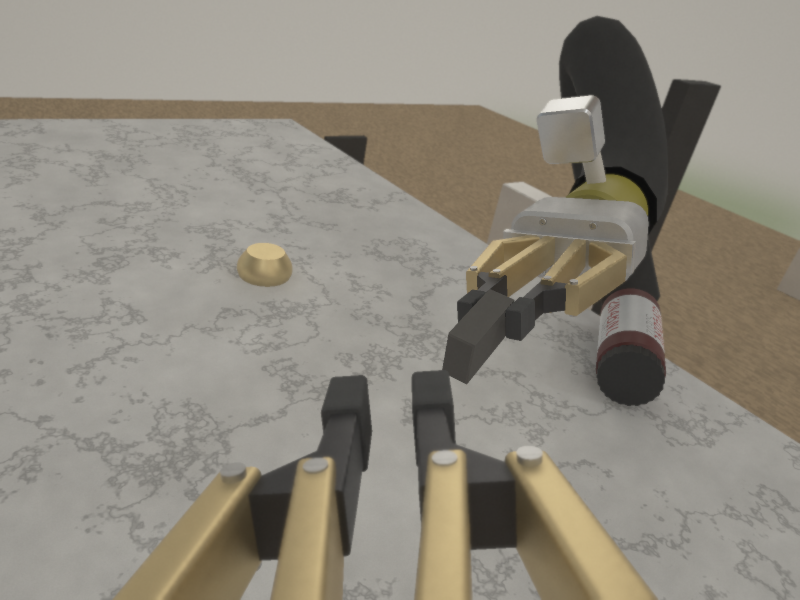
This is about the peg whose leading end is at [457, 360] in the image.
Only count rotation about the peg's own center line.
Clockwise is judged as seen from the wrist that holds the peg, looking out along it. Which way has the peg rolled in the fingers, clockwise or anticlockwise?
Anticlockwise
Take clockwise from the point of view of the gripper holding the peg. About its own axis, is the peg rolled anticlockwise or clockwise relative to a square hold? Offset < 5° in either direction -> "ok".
Anticlockwise
